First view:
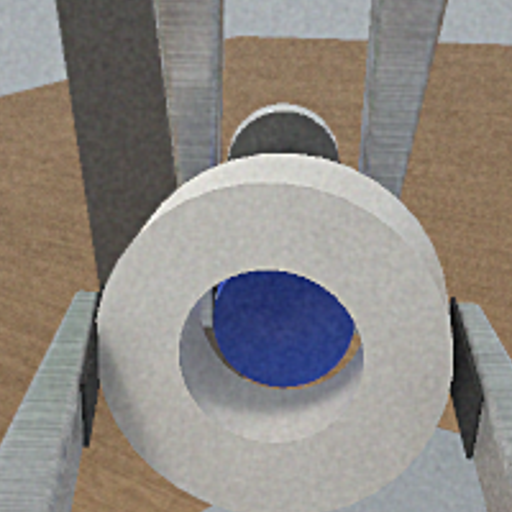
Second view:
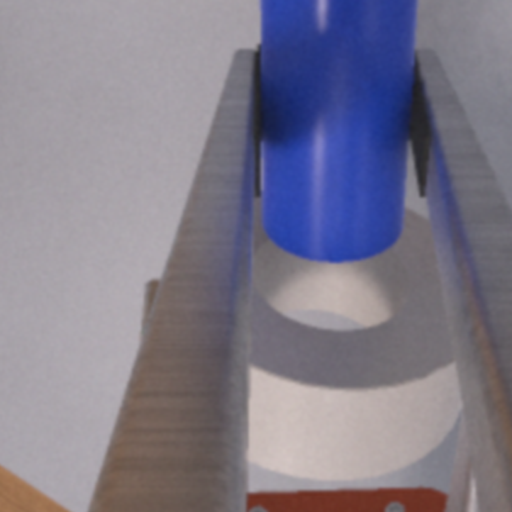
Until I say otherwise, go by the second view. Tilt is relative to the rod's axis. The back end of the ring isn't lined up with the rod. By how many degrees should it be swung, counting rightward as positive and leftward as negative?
+5.6°
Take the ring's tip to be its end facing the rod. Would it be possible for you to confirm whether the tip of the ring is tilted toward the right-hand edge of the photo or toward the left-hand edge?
It is tilted toward the right-hand edge.
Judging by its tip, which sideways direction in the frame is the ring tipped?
Right
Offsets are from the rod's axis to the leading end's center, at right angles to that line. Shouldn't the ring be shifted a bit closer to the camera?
No
